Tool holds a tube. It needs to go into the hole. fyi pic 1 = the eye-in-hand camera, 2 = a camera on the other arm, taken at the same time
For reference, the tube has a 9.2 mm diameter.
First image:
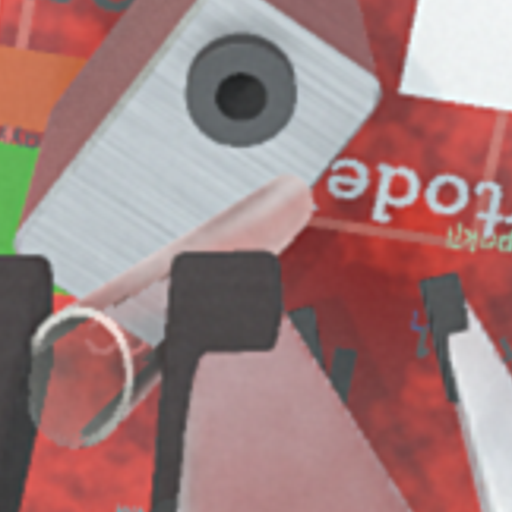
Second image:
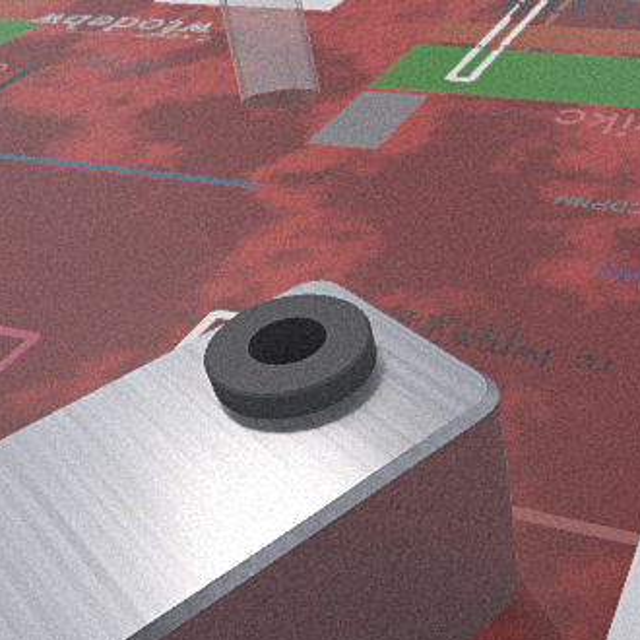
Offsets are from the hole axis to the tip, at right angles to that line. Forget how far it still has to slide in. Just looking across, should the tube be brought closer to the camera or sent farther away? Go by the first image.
farther away
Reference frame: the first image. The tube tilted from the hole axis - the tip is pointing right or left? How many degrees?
right, 10°
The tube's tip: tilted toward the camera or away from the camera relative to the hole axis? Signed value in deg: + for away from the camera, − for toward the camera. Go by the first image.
33
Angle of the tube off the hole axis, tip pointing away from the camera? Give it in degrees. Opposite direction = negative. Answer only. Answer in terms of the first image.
33
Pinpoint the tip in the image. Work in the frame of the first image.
(287, 202)
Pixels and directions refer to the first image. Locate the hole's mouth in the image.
(241, 97)
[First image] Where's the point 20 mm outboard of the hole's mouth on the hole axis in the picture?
(242, 159)
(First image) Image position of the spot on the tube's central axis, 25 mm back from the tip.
(265, 221)
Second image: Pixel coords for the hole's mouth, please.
(287, 340)
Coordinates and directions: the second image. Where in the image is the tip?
(281, 99)
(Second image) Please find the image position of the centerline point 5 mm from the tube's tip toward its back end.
(272, 55)
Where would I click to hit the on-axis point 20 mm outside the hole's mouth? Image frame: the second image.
(247, 216)
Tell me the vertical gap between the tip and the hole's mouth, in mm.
34.3 mm
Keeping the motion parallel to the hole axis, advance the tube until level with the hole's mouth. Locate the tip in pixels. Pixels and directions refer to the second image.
(343, 335)
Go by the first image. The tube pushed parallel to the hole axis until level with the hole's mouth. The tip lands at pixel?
(278, 88)
